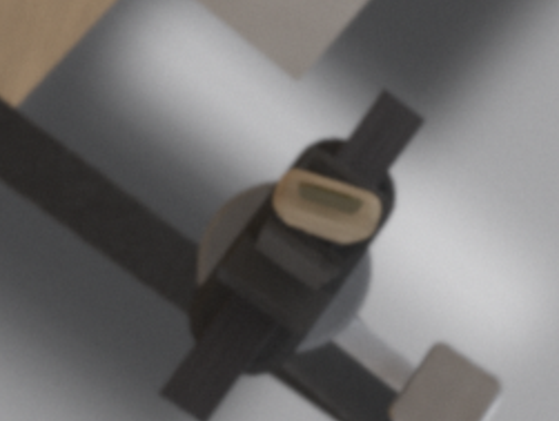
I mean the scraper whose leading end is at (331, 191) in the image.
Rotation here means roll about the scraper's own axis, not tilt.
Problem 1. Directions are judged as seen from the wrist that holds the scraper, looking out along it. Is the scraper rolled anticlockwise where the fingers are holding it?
no

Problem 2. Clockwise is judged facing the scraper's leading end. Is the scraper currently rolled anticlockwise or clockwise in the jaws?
anticlockwise

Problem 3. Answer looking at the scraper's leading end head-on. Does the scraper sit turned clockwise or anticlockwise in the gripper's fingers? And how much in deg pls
anticlockwise, 19°

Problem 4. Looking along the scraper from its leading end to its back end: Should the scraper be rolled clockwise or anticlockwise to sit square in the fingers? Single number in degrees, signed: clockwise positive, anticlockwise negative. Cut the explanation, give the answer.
+19
